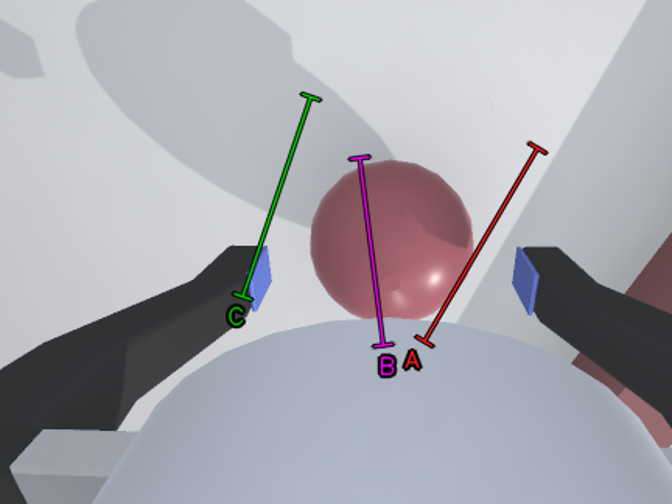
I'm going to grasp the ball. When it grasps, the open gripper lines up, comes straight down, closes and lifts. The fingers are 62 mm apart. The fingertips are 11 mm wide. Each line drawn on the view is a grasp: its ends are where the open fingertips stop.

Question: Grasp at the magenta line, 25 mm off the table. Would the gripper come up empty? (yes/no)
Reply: no
